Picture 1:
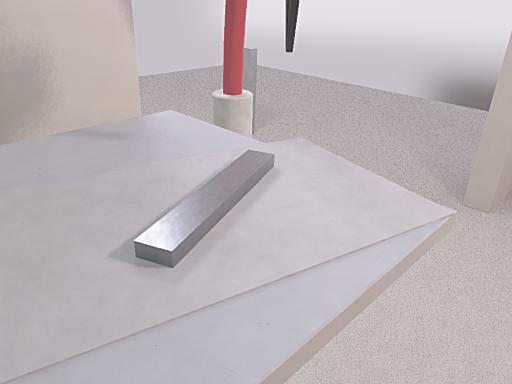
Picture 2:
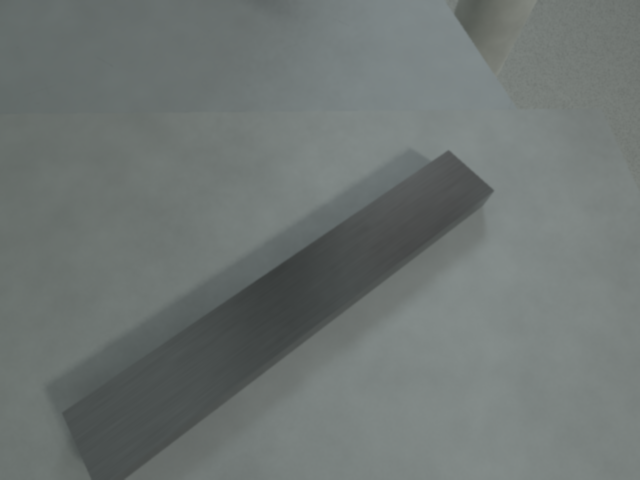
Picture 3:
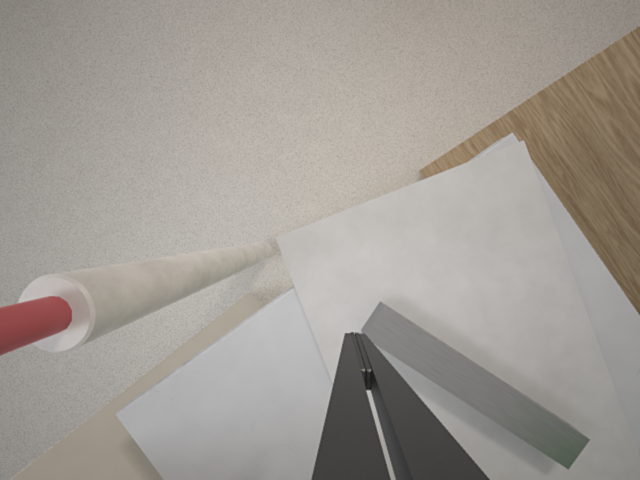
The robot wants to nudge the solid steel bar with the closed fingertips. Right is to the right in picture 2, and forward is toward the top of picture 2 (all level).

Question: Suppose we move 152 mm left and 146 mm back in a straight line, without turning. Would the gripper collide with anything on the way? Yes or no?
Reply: No
